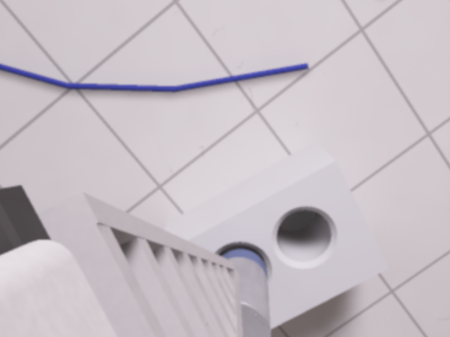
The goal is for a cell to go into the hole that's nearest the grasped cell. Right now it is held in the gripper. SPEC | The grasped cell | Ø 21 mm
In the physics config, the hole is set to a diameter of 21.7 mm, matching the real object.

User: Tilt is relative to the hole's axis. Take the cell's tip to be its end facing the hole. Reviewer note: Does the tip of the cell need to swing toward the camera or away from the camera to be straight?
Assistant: The tip needs to swing 10° toward the camera.
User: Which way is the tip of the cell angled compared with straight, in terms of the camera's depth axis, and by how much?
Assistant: Away from the camera, 10°
